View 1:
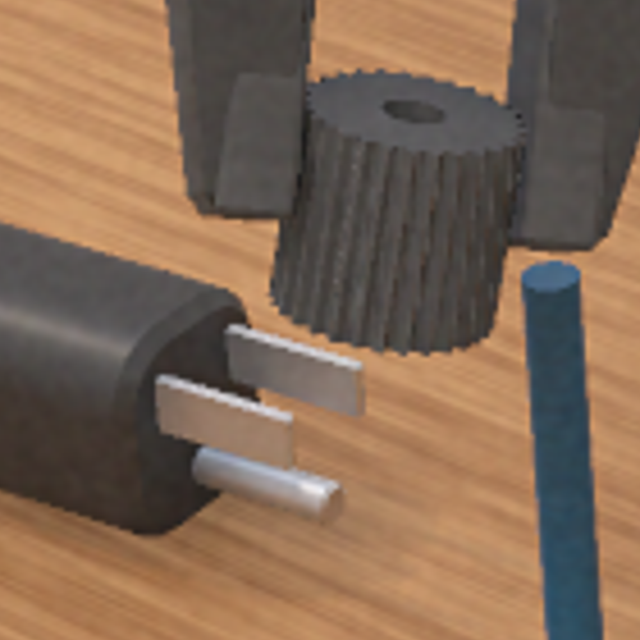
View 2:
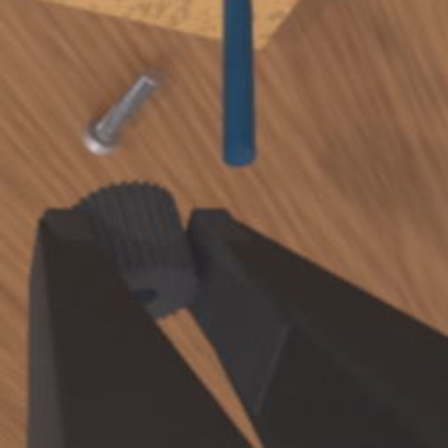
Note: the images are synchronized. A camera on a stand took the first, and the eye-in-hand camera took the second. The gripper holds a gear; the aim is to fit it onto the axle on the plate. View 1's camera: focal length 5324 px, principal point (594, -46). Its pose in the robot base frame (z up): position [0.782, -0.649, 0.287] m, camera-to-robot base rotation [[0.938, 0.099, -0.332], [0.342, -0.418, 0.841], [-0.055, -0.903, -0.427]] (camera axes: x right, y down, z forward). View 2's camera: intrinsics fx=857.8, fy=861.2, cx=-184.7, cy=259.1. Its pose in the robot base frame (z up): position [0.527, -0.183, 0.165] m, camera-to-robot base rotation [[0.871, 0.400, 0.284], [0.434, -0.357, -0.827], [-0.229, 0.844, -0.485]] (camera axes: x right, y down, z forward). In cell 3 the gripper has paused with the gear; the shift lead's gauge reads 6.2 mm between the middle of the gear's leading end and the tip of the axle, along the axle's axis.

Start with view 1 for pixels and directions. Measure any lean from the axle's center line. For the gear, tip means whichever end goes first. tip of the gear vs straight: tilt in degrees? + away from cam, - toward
-6°

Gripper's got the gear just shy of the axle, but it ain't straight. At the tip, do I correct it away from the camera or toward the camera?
Away

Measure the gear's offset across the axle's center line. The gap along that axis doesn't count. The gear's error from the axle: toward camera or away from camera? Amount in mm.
Toward camera, 14.9 mm.

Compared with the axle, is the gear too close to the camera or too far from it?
Too close

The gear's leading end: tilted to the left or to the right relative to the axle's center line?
left

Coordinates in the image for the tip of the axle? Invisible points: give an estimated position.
(550, 275)

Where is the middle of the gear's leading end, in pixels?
(381, 309)

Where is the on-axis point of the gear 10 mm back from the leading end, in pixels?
(399, 200)

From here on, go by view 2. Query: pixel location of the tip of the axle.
(239, 157)

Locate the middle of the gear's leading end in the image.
(119, 214)

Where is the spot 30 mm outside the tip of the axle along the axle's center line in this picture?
(241, 311)

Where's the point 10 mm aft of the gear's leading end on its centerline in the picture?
(131, 258)

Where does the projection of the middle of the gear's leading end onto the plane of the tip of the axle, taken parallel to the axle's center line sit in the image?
(121, 187)

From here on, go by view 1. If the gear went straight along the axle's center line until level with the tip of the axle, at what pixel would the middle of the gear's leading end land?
(386, 372)

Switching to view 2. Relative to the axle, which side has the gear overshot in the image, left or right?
Left

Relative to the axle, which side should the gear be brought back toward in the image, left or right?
Right
